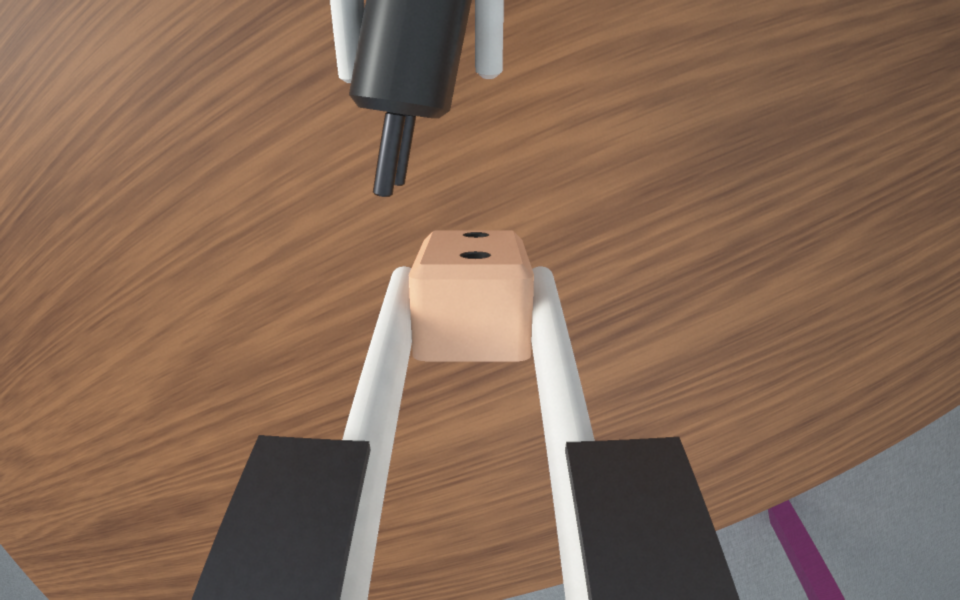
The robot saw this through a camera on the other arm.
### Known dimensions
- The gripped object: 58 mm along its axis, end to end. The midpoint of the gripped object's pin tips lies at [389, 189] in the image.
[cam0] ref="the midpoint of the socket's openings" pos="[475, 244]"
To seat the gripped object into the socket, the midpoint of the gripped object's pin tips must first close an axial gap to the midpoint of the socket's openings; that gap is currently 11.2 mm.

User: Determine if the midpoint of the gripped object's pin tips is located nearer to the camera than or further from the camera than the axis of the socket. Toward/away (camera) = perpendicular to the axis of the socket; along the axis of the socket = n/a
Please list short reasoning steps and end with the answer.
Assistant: Tip at [389, 189], socket at [475, 244]
Gap along the axis ≈ 11.2 mm
Pushed straight in, it lands at [391, 236]
Its miss has a component of 9.5 px further from the camera
Scale that way ≈ 0.99 px/mm
Offset = 9.5 / 0.99 = 9.6 mm
=> Further
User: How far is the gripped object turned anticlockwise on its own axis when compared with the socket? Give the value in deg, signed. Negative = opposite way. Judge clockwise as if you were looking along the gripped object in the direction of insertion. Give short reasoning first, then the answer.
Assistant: Across its tip, its midline runs from [380, 188] to [398, 191]
Matched to the socket, that would run from [380, 188] to [398, 191]
So it's rolled about 0°
=> 0
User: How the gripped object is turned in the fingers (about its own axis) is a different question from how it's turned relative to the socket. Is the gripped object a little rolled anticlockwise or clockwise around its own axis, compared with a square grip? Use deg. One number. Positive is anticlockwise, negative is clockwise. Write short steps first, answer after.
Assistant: Across its tip, its midline runs from [380, 188] to [398, 191]
Square in the fingers, that would run from [380, 188] to [398, 191]
So it's rolled about 0°
=> 0
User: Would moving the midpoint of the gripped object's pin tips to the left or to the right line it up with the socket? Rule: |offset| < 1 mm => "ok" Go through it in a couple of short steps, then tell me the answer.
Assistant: Tip at [389, 189], socket at [475, 244]
Gap along the axis ≈ 11.2 mm
Pushed straight in, it lands at [391, 236]
Its miss has a component of 84.1 px to the left
Scale that way ≈ 4.44 px/mm
Offset = 84.1 / 4.44 = 18.9 mm
=> Right
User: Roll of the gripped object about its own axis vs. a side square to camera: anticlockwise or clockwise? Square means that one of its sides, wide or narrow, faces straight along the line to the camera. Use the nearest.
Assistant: Clockwise
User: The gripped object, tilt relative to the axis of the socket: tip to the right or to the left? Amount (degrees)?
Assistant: Left, 11 degrees
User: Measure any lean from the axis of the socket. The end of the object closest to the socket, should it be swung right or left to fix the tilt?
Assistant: It should be swung right.
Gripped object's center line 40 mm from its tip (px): [420, 17]
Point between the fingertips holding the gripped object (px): [421, 73]
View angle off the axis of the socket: 77 degrees
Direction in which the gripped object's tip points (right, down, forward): [-0.19, 0.93, 0.32]
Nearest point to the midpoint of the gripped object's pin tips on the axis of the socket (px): [475, 193]
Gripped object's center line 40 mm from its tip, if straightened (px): [386, 16]
